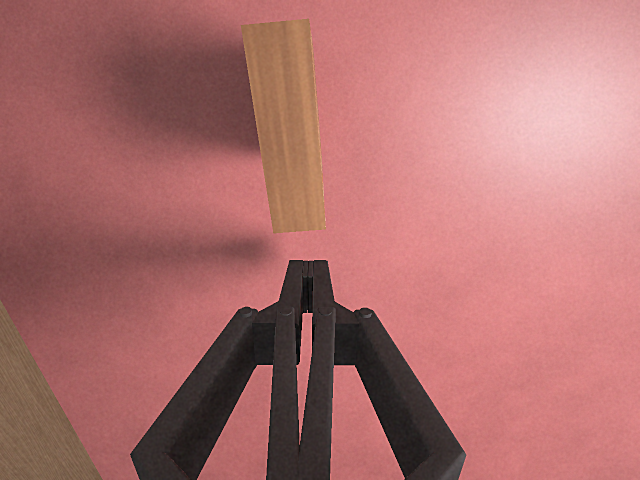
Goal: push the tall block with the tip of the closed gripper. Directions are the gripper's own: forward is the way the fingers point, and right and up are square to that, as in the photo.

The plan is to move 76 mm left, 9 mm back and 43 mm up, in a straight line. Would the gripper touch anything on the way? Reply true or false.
false

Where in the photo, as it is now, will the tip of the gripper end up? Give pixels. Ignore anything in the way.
[128, 203]

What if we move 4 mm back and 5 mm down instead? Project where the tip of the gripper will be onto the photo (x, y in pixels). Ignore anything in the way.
[308, 290]

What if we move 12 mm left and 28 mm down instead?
[287, 320]

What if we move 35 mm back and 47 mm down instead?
[306, 400]

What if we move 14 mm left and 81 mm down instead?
[285, 389]

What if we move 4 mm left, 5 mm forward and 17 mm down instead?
[301, 299]
